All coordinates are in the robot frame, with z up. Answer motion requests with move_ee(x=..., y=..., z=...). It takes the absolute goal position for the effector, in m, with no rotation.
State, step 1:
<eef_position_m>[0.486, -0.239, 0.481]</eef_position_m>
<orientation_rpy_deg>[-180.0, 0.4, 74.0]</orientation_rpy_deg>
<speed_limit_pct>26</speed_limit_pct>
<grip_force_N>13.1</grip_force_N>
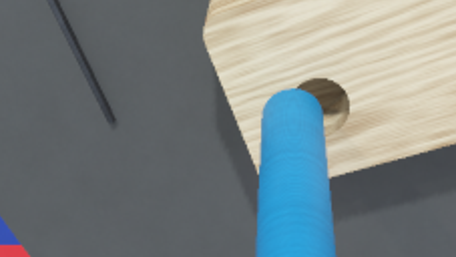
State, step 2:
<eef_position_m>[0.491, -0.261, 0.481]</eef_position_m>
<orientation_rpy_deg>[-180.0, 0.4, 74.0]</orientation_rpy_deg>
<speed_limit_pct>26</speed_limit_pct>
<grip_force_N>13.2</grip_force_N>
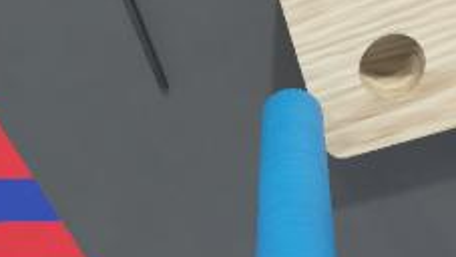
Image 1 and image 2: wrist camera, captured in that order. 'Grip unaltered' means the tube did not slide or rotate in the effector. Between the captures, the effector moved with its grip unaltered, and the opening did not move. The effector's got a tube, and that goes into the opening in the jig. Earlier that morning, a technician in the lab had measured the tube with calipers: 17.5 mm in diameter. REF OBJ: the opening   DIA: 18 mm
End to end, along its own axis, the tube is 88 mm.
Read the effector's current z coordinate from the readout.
0.481
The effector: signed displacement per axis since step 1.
[0.005, -0.022, 0.000]
